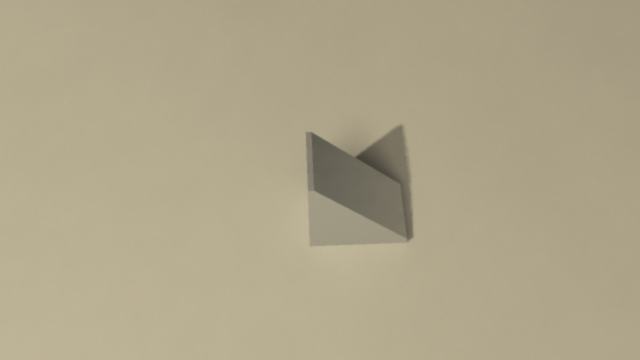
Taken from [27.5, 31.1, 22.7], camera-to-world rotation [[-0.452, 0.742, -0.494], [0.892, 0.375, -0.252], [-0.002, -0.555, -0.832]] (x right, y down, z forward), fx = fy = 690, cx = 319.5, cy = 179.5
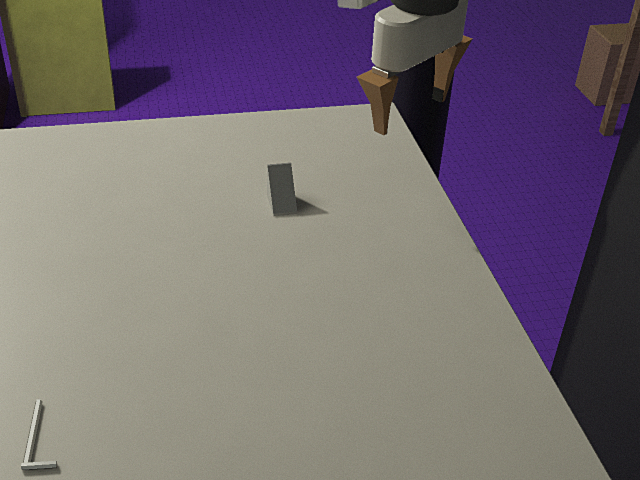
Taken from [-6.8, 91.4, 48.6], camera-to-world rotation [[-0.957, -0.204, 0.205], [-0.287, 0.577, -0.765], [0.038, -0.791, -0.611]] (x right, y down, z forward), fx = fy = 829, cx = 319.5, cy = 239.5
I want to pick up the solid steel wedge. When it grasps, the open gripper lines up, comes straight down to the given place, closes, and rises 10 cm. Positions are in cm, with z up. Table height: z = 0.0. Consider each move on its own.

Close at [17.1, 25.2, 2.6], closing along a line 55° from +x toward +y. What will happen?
It slips out as the fingers close.

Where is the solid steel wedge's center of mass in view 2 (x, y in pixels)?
[281, 191]

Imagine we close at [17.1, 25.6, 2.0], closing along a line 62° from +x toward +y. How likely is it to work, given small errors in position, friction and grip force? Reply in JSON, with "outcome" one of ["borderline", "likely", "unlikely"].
{"outcome": "unlikely"}

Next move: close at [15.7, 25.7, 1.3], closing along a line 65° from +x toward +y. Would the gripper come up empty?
No
